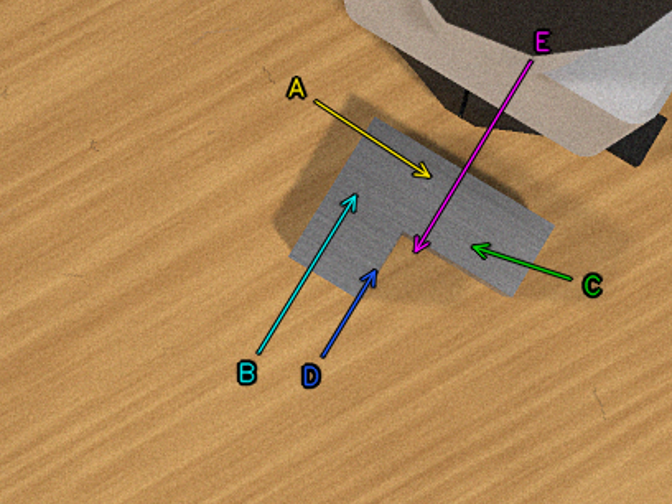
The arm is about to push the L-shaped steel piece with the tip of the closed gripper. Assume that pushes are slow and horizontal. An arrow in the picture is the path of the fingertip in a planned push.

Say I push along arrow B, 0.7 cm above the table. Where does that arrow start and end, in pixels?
From (258, 352) to (354, 196)

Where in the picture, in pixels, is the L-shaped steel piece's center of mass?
(415, 219)

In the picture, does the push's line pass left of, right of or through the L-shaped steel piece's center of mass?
Left of it

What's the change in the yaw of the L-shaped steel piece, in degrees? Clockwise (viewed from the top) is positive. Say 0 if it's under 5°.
20
